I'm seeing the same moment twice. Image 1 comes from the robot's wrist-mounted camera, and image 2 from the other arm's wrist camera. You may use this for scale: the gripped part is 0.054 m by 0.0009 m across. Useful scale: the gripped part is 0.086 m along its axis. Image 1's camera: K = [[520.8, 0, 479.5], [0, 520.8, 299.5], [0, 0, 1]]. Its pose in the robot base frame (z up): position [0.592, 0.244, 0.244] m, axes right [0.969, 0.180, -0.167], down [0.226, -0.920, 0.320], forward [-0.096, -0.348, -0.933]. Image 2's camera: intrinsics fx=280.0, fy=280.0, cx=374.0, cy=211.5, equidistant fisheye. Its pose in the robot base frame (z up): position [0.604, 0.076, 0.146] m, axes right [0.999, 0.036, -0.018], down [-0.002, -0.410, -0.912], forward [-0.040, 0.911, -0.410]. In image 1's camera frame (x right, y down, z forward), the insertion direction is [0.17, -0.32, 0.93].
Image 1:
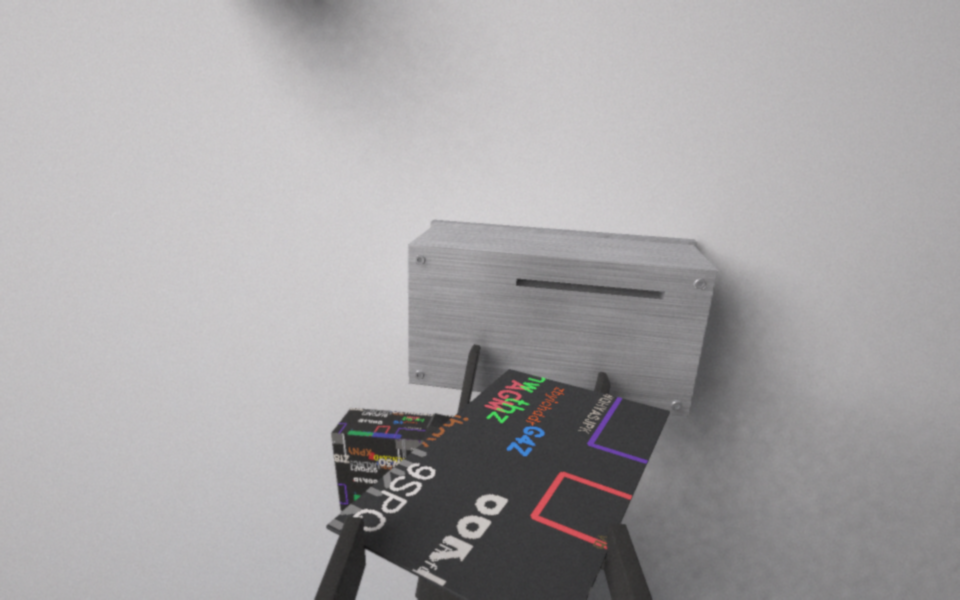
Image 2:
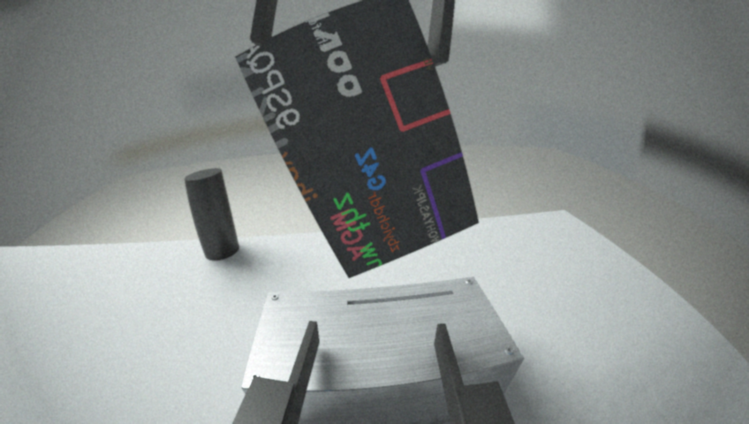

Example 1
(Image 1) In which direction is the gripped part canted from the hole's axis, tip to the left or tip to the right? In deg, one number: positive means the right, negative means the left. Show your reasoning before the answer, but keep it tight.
Tip at [583, 389]
50 mm back along its center line: [514, 475]
If it were straight, that would be at [587, 491]
The difference has a component of 73.1 px to the left
At about 4.19 px/mm, that's 73.1 / 4.19 = 17.4 mm
Its tail end leans asin(17.4 / 50) = 20° that way, so its tip points to the right
So: 20
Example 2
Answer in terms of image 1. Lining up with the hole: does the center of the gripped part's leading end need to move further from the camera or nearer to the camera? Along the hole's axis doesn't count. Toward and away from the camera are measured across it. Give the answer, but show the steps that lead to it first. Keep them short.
Image 1: tip at [583, 389], hole at [588, 288]
Image 2: tip at [414, 251], hole at [401, 298]
Let g be the gap along the axis, d the offset away from image 1's camera, and s the offset to the right in image 1
s ≈ -3.8 mm
In image 1 it looks 32.2 mm out along the axis: 0.3 g + 0.95 d + 0.03 s = 32.2
In image 2 it looks 17.6 mm out along the axis: 0.75 g - 0.62 d + 0.25 s = 17.6
Solving: g = 41.9 mm, d = 20.8 mm
So: nearer
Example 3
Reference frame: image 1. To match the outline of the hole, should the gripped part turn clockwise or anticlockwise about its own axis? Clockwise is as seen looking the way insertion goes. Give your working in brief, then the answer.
Across its tip, its midline runs from [512, 370] to [665, 410]
Matched to the hole, that would run from [513, 368] to [664, 413]
So it's rolled about 2° anticlockwise
So: clockwise
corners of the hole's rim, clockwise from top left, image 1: [516, 278], [664, 291], [663, 299], [515, 285]
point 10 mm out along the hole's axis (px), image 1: [589, 296]
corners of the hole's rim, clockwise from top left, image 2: [347, 300], [452, 290], [454, 294], [347, 305]
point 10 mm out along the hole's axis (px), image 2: [402, 283]
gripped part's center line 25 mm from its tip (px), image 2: [392, 193]
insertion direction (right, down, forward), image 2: [0.02, 0.91, 0.41]
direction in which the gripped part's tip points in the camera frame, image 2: [0.36, 0.83, 0.43]
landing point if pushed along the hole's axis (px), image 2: [409, 327]
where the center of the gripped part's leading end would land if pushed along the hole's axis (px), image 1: [581, 338]
